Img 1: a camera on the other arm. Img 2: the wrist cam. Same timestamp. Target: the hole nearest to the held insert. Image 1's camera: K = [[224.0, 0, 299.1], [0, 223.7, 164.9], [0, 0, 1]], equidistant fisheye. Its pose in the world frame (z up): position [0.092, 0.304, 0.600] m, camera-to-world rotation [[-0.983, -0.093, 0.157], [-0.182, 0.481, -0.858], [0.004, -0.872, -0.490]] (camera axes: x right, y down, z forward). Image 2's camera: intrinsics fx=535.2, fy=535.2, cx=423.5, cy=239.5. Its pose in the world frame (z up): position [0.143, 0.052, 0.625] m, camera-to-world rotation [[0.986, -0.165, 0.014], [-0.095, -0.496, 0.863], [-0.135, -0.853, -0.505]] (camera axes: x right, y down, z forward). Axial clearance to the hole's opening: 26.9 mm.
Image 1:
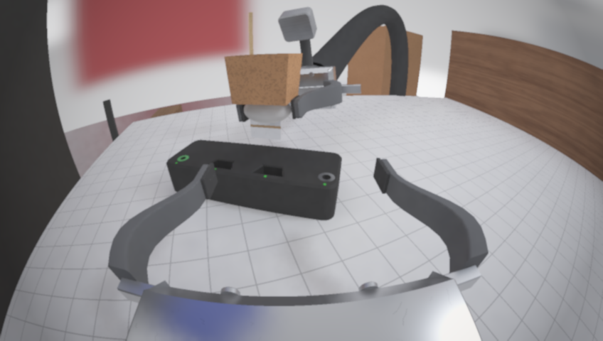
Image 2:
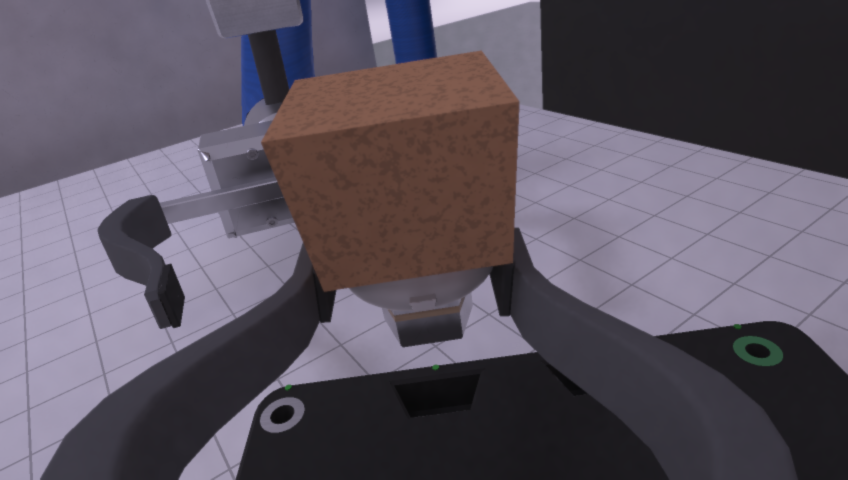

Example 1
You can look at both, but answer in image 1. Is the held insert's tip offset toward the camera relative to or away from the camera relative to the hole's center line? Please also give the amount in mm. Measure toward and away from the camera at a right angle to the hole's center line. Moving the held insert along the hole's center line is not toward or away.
away, 4.2 mm
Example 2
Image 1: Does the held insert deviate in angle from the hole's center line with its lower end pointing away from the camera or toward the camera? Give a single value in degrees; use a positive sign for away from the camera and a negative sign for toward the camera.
-1
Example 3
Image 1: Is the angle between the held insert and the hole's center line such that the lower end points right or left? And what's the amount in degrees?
left, 1 degree
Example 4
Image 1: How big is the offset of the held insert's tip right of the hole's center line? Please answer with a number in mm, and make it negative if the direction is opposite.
0.5
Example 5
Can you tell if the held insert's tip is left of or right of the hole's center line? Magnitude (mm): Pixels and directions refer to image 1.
right, 0.5 mm
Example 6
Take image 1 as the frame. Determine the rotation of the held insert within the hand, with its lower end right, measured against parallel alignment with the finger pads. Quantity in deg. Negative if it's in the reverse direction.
-7
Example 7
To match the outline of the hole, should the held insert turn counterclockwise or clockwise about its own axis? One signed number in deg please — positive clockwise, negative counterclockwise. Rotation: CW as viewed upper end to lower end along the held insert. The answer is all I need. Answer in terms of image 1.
1
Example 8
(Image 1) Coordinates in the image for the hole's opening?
(269, 169)
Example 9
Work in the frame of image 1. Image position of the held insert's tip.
(268, 136)
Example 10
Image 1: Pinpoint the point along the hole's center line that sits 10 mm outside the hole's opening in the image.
(269, 158)
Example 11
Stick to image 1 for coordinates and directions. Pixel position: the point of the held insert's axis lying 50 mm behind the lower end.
(266, 68)
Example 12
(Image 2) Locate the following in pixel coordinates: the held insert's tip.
(430, 328)
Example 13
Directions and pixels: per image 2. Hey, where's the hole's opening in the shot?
(438, 393)
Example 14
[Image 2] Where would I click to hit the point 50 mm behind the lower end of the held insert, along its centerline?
(397, 140)
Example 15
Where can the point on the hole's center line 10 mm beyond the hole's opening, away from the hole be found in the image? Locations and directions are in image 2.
(433, 367)
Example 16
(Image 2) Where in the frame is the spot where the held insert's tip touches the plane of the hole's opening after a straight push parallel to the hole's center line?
(443, 404)
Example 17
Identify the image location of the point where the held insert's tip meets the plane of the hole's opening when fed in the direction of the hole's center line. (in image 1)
(270, 167)
